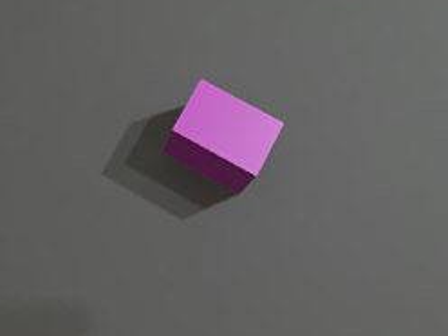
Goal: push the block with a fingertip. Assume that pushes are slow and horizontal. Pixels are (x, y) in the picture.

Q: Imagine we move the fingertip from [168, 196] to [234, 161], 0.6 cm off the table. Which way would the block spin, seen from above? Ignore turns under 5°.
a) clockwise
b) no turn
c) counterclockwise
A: c
